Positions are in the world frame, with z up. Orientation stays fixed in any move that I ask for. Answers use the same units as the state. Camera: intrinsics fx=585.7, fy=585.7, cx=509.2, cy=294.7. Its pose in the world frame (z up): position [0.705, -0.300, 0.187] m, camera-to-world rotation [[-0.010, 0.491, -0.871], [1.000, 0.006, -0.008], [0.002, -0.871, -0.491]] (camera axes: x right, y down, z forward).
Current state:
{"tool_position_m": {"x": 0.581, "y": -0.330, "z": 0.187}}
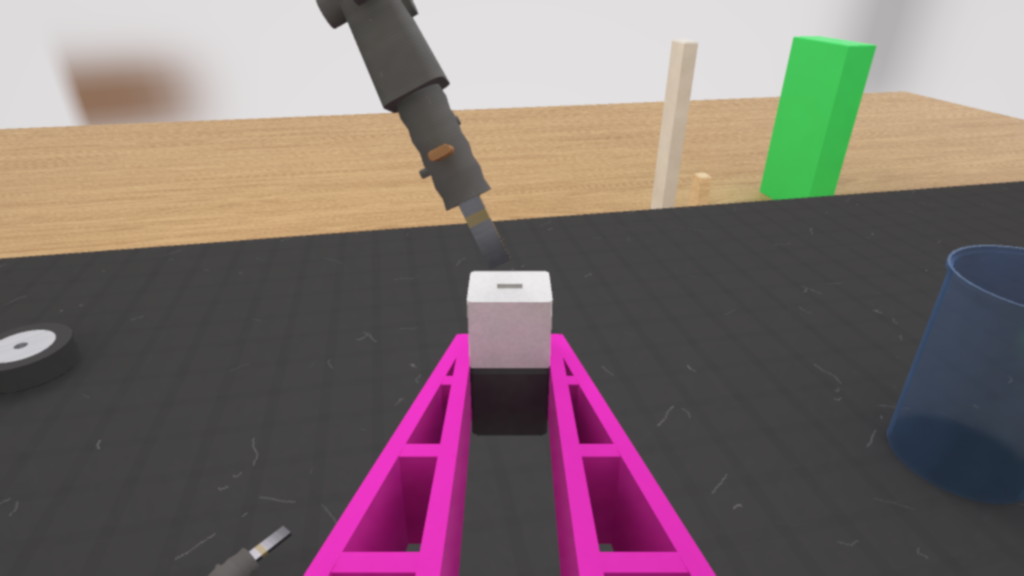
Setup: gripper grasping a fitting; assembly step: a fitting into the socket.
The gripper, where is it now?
{"x": 0.581, "y": -0.330, "z": 0.187}
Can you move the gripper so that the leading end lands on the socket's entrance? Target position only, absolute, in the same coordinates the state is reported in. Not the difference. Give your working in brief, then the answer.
Now at {"x": 0.581, "y": -0.330, "z": 0.187}
Move by {"x": 0.002, "y": 0.002, "z": -0.004}
x: 0.581 + 0.002 = 0.583
y: -0.330 + 0.002 = -0.328
z: 0.187 - 0.004 = 0.183
Answer: {"x": 0.583, "y": -0.328, "z": 0.183}
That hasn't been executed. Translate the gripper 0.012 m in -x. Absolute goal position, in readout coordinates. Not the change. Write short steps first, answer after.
Now at {"x": 0.581, "y": -0.330, "z": 0.187}
Move by {"x": -0.012, "y": 0.000, "z": 0.000}
x: 0.581 - 0.012 = 0.569
y: -0.330 + 0.000 = -0.330
z: 0.187 + 0.000 = 0.187
Answer: {"x": 0.569, "y": -0.330, "z": 0.187}
